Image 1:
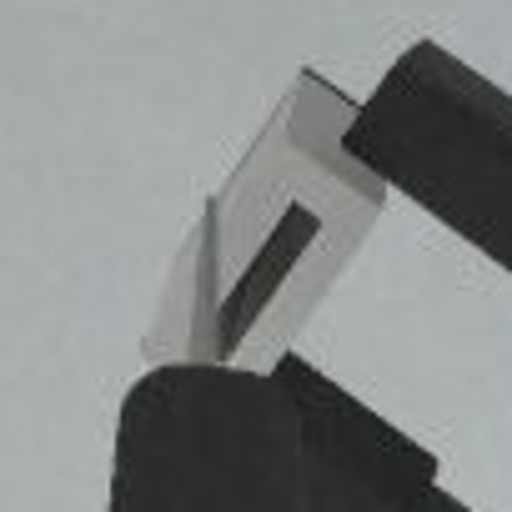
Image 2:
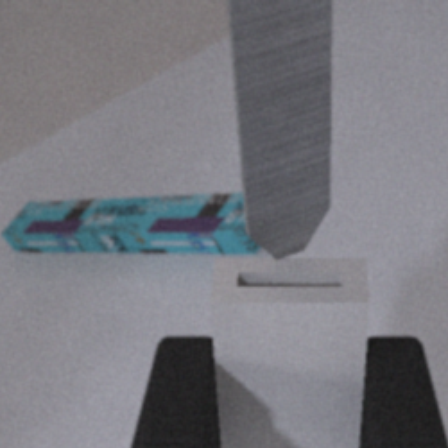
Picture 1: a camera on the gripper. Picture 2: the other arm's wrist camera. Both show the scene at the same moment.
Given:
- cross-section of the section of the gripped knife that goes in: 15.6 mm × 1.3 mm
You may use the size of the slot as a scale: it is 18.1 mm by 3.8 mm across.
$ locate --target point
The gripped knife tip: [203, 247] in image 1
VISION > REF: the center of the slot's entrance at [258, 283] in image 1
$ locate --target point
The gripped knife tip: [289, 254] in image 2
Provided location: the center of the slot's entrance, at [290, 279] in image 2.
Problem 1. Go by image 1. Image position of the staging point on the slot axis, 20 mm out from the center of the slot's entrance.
[244, 335]
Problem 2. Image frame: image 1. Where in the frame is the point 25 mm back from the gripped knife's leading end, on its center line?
[202, 333]
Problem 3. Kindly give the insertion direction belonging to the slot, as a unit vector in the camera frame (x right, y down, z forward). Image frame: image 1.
[0.09, -0.45, 0.89]
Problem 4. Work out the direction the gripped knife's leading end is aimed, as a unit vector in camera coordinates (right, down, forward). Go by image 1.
[0.01, -0.52, 0.85]
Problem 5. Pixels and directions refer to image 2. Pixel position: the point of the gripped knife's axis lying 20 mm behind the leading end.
[286, 162]
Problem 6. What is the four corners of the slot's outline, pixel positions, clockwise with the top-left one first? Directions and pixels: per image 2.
[238, 272], [342, 272], [342, 286], [237, 286]
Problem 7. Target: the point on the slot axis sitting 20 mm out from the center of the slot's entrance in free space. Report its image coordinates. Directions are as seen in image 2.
[290, 178]
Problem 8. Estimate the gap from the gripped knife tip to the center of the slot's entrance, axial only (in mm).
0.3
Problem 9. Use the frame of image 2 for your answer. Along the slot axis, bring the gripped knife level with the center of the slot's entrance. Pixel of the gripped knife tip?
[289, 255]
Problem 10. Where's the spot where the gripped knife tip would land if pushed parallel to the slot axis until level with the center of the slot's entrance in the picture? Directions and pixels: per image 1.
[203, 246]
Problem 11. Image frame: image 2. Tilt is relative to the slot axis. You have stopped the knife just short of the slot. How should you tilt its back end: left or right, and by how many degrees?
Right, 2°
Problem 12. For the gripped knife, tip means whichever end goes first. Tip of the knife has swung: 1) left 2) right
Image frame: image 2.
2
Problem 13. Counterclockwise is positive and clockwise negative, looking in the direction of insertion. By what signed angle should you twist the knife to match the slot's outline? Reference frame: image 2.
-27°
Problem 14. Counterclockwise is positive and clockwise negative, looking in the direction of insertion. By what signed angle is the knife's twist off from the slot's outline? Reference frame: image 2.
+27°
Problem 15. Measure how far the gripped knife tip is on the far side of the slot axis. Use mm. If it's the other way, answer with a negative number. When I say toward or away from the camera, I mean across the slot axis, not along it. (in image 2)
6.8
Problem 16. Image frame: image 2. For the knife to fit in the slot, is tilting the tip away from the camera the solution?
No
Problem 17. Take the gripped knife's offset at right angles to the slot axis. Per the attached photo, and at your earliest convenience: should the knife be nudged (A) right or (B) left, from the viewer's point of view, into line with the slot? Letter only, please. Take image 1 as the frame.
A
